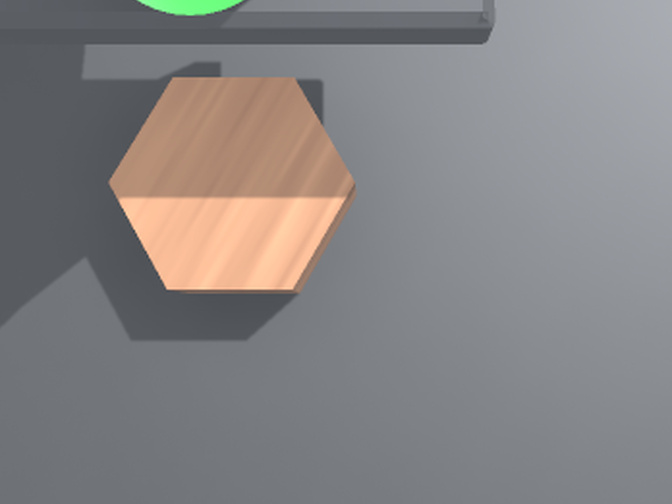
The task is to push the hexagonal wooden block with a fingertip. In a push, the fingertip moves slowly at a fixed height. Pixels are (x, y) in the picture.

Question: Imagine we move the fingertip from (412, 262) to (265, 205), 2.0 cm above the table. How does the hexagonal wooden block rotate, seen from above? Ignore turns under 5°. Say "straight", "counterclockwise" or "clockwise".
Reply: straight
